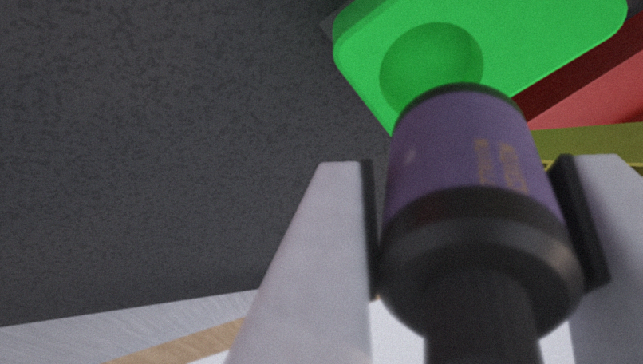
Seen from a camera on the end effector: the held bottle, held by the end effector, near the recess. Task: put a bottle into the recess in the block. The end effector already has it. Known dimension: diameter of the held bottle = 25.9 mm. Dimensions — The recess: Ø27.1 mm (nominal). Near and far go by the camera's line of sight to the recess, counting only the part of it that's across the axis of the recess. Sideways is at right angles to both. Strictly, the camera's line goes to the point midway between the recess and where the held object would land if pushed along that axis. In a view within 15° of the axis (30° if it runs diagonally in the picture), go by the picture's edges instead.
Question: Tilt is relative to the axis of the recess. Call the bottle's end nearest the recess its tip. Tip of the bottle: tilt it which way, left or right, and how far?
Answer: 10° to the left

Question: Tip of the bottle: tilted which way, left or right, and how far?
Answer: 10° to the right

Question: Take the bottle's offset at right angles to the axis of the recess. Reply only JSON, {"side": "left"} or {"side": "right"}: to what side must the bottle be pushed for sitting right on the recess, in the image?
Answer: {"side": "right"}

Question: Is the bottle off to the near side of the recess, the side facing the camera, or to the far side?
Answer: far

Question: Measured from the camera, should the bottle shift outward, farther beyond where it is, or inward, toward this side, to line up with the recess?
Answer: Inward
